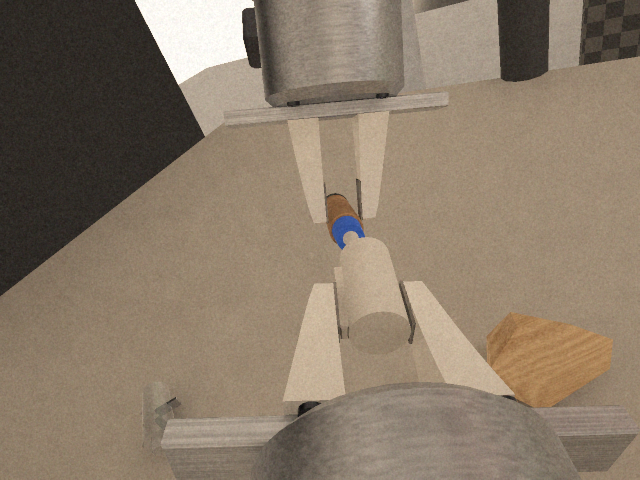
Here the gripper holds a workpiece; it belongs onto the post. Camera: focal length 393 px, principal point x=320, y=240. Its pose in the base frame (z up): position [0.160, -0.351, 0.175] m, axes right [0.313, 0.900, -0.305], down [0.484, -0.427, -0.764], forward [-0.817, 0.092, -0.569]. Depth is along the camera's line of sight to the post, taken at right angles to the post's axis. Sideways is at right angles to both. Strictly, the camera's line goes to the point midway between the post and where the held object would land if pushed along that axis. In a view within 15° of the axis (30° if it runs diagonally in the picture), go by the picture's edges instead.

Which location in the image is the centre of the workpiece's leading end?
x=364, y=256

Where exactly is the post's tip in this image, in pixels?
x=354, y=245

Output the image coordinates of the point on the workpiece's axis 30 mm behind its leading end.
x=377, y=322

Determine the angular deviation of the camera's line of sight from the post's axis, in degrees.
18.2°

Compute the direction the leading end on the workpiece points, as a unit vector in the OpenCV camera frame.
[-0.03, -0.57, 0.82]

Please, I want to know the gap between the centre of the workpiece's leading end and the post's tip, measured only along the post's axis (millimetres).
14 mm

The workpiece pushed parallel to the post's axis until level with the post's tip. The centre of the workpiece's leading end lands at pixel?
x=358, y=245

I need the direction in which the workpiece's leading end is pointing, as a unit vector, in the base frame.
[-0.96, 0.29, -0.03]

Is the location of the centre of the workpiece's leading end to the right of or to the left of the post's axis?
right

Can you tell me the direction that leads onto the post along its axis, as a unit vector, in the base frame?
[-0.93, 0.15, -0.33]

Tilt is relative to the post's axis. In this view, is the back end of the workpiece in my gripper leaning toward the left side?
Yes

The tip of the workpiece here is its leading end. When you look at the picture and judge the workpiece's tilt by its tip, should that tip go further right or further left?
The tip should go further left.

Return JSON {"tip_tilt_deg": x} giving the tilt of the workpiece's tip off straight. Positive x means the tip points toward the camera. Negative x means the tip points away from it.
{"tip_tilt_deg": 16.4}
